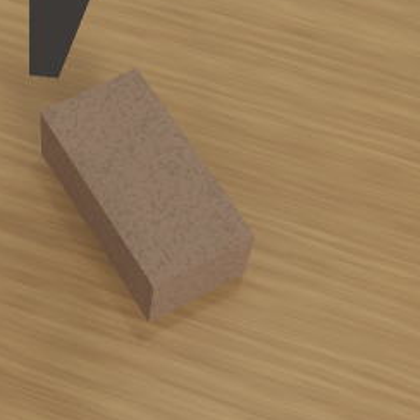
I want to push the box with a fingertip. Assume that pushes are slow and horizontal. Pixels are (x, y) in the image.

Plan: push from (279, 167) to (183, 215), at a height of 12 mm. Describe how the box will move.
It slides, and turns clockwise by about 20° (seen from above).
